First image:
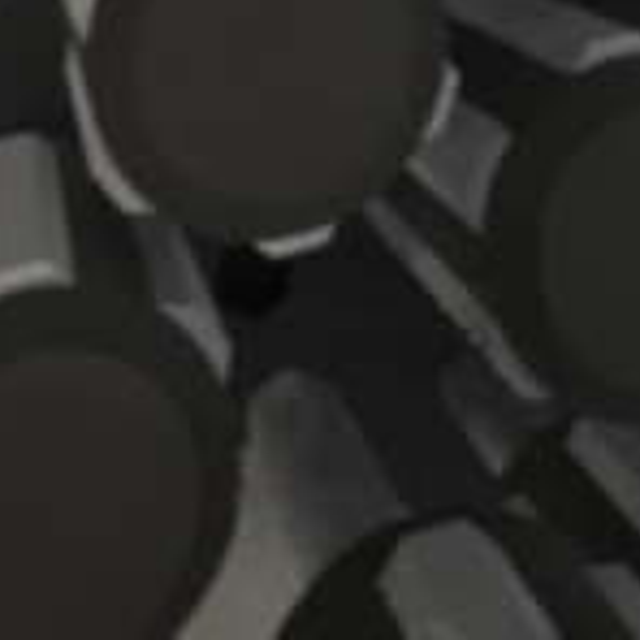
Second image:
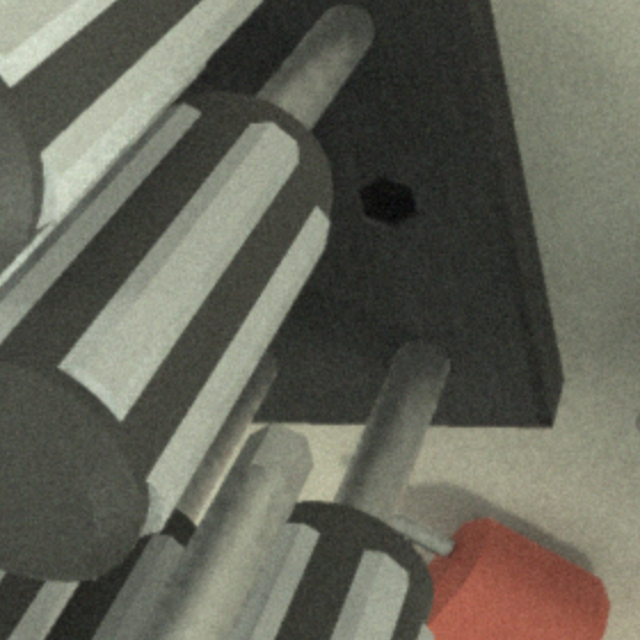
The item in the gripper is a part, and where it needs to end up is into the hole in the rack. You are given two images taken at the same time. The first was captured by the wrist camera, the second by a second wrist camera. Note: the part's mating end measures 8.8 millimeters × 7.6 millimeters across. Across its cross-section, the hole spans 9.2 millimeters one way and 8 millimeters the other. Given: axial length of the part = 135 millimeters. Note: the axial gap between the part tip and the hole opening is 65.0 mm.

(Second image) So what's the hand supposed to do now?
Move the part 2.8 mm left and 3.8 mm toward the camera. Then push it straight in.
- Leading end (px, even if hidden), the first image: (289, 415)
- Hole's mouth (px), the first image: (254, 277)
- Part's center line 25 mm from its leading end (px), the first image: (333, 502)
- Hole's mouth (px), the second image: (385, 203)
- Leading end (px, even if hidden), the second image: (282, 447)
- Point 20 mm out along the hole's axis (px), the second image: (356, 258)
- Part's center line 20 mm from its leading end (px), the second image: (233, 540)
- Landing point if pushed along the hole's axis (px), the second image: (393, 228)
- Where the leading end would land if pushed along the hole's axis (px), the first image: (218, 263)
